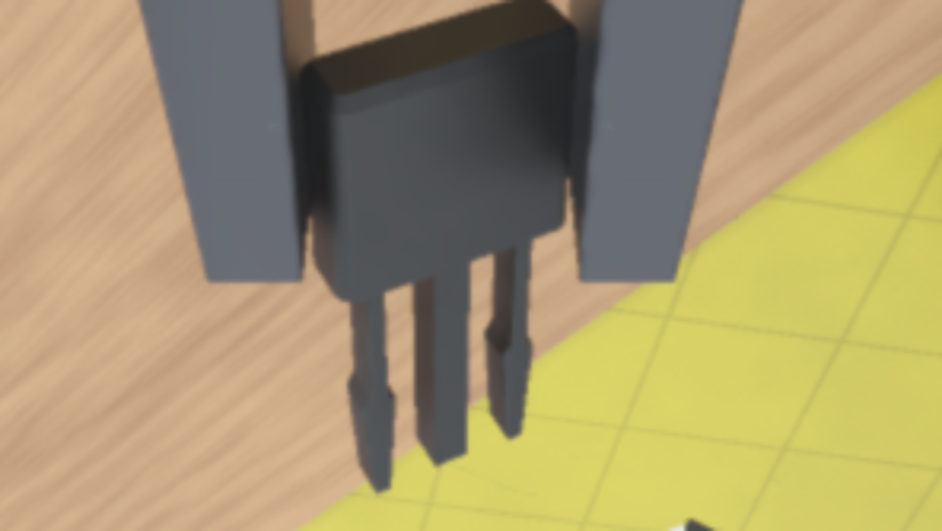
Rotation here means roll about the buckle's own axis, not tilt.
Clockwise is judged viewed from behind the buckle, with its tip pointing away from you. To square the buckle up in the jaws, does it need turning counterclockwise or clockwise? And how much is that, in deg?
clockwise, 27°
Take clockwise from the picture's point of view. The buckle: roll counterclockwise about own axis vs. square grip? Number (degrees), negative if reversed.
27
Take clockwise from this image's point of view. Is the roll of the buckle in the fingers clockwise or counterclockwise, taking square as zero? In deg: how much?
counterclockwise, 27°
